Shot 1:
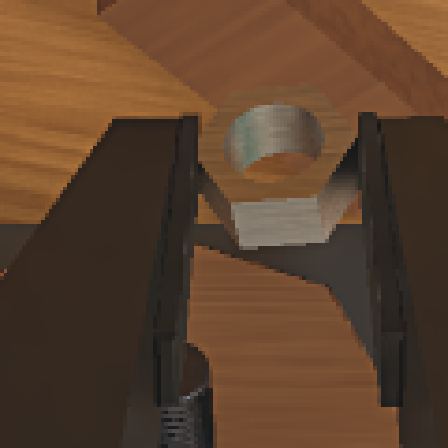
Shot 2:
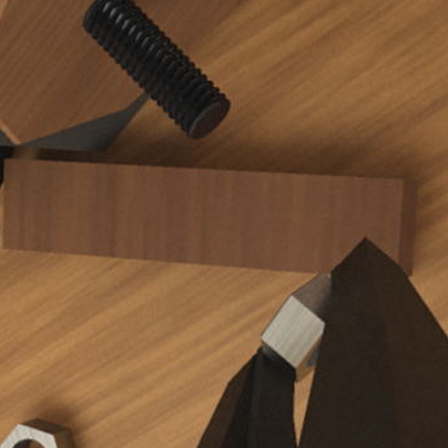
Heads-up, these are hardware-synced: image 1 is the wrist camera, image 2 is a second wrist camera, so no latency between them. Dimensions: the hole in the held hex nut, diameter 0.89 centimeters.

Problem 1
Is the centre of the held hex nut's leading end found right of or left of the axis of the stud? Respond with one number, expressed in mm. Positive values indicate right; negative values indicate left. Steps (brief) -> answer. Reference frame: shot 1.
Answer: Leading end at (282, 190), stud at (172, 369)
Gap along the axis ≈ 26.8 mm
Pushed straight on, it lands at (282, 364)
Its miss has a component of 110.8 px right
Scale that way ≈ 9.92 px/mm
Offset = 110.8 / 9.92 = 11.2 mm
Answer: +11.2

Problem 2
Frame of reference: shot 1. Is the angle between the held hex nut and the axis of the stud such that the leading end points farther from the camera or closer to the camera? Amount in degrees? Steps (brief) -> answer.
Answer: Leading end at (282, 190)
10 mm back along its center line: (268, 118)
If it were straight, that would be at (282, 113)
The difference has a component of 3.2 px closer to the camera
At about 8.48 px/mm, that's 3.2 / 8.48 = 0.4 mm
Its back end leans asin(0.4 / 10) = 2° that way, so its leading end points farther from the camera
Answer: 2° farther

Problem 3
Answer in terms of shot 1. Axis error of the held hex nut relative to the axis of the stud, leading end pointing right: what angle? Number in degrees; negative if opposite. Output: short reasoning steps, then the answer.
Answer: Leading end at (282, 190)
10 mm back along its center line: (268, 118)
If it were straight, that would be at (282, 113)
The difference has a component of 14.2 px left
At about 11.63 px/mm, that's 14.2 / 11.63 = 1.2 mm
Its back end leans asin(1.2 / 10) = 7° that way, so its leading end points right
Answer: +7
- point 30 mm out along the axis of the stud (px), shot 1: (156, 172)
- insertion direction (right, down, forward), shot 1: [0.01, 0.67, 0.74]
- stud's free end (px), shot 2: (211, 120)
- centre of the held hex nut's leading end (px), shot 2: (291, 312)
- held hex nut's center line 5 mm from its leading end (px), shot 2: (318, 334)
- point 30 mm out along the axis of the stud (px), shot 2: (359, 272)
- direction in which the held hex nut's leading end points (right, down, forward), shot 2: [-0.74, -0.63, 0.23]
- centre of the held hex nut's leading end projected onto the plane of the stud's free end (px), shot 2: (164, 178)

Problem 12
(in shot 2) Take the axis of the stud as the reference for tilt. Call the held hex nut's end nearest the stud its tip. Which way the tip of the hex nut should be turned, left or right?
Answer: It should be turned to the right.

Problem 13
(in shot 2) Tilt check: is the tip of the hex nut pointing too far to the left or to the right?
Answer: left
